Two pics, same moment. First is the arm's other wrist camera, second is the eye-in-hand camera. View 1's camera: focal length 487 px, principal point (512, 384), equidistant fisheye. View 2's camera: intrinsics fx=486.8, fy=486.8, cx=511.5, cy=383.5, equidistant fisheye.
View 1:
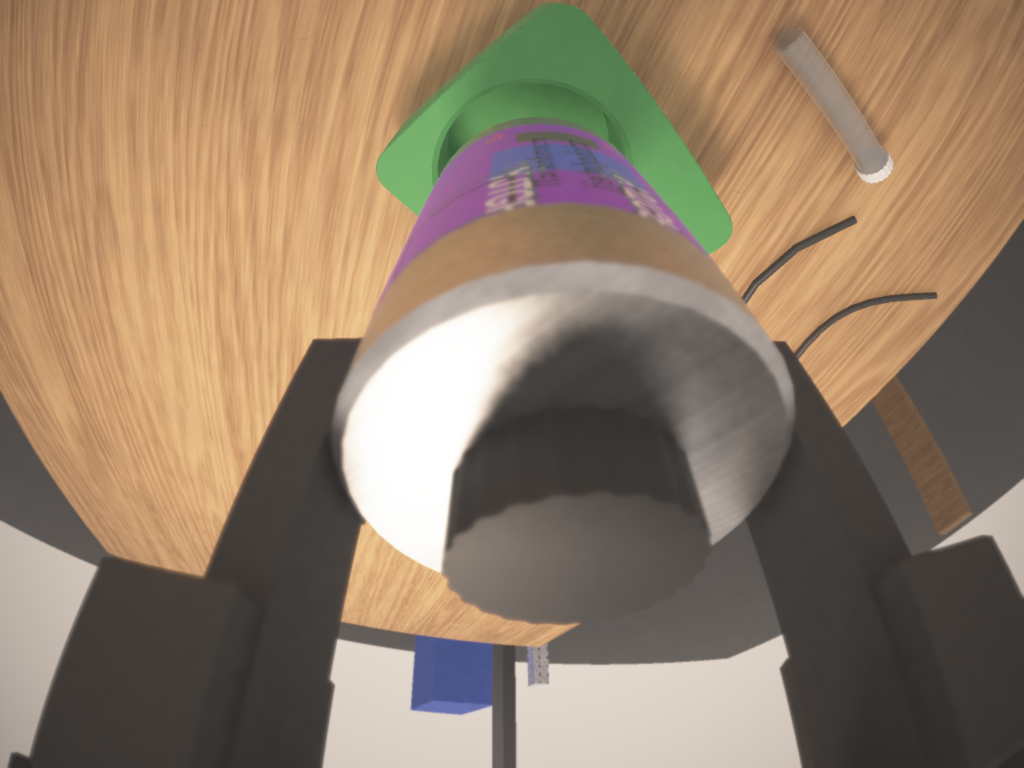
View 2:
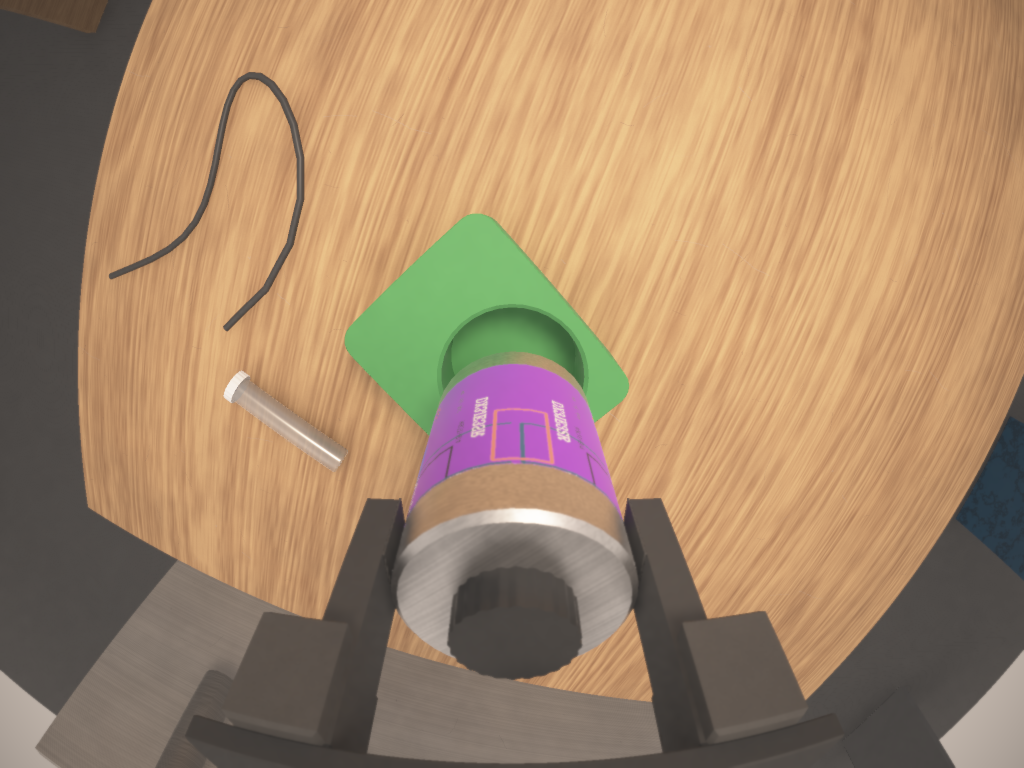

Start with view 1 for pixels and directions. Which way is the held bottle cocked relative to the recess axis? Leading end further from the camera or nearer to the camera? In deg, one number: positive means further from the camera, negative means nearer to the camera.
6
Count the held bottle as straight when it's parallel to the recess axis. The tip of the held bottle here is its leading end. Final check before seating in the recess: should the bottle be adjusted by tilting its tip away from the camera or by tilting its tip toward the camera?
It should be adjusted by tilting its tip 6° toward the camera.
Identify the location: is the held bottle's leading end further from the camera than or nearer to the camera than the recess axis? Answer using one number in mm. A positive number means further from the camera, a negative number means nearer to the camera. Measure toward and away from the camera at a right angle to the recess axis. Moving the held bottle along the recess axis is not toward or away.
-3.2
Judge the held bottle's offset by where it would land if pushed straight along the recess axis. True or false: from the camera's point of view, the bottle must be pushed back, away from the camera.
True
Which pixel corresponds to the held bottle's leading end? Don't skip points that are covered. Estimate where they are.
(538, 221)
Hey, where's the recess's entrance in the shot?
(533, 176)
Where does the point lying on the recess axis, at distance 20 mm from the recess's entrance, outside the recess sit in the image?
(535, 197)
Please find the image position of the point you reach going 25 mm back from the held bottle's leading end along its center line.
(542, 256)
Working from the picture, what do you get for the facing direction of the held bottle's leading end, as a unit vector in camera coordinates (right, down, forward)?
[0.00, -0.64, 0.77]
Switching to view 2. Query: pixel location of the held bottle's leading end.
(513, 421)
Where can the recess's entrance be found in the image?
(512, 379)
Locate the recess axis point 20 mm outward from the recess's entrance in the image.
(512, 393)
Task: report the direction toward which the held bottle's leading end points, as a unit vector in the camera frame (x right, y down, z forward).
[0.00, -0.42, 0.91]
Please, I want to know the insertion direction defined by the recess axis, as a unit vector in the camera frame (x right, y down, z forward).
[0.01, -0.32, 0.95]
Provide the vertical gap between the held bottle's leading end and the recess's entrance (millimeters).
45.2 mm
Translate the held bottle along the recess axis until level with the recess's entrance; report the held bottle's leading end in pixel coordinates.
(514, 385)
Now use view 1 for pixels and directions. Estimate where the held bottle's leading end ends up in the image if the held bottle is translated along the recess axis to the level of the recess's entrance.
(531, 168)
